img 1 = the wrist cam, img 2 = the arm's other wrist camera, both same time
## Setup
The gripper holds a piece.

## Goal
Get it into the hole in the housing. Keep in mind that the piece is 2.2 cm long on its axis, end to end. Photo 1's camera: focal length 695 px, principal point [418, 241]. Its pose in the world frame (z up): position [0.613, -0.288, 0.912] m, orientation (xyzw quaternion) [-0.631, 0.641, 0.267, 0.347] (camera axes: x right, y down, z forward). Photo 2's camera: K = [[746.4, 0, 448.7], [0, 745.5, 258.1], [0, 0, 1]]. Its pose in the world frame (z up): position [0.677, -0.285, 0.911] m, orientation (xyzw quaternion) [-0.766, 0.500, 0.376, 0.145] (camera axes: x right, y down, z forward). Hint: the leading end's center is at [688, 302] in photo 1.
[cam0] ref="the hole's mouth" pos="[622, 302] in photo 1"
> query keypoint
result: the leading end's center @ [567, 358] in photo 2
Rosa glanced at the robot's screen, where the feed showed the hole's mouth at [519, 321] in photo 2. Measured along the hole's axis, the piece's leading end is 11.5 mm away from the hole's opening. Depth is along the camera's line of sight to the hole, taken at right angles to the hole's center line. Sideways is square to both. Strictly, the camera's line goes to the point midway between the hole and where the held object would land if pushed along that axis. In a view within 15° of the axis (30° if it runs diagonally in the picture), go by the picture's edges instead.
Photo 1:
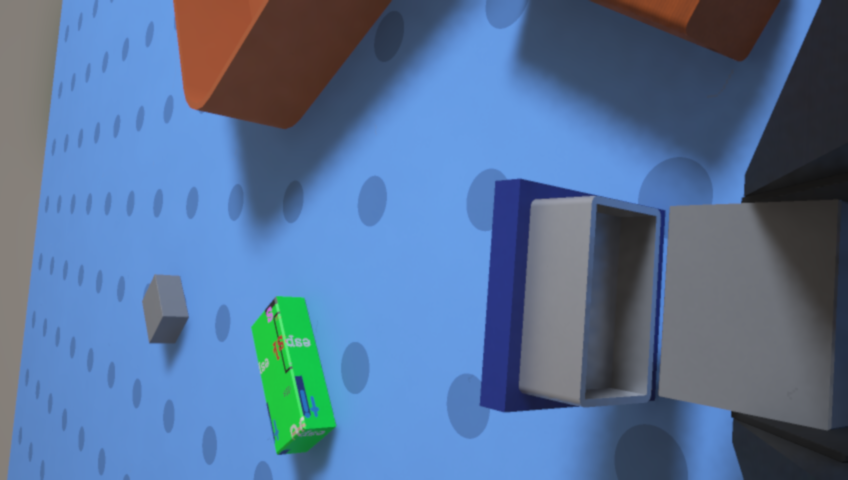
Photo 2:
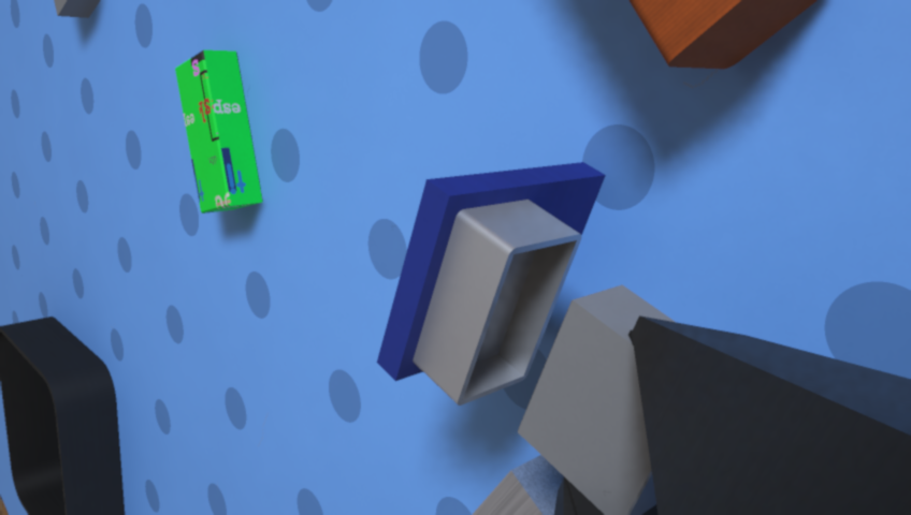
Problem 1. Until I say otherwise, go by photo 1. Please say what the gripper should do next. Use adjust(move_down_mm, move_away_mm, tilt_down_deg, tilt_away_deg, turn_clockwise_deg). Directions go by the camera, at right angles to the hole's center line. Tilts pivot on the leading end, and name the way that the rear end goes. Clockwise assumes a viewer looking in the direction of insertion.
adjust(0.9, 0.9, 0, 0, 0)
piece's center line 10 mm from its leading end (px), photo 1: [758, 307]
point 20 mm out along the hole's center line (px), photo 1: [749, 313]
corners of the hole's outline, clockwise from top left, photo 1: [596, 203], [656, 216], [646, 395], [584, 399]
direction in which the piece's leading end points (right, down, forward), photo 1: [-0.61, -0.01, 0.79]
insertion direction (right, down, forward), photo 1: [-0.62, 0.00, 0.79]
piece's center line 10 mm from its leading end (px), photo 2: [616, 398]
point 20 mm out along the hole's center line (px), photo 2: [610, 394]
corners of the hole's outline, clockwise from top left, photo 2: [513, 254], [577, 240], [523, 376], [462, 400]
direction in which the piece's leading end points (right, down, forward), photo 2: [-0.64, -0.52, 0.57]
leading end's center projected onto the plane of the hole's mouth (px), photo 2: [517, 318]
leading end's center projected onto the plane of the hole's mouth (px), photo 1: [619, 296]
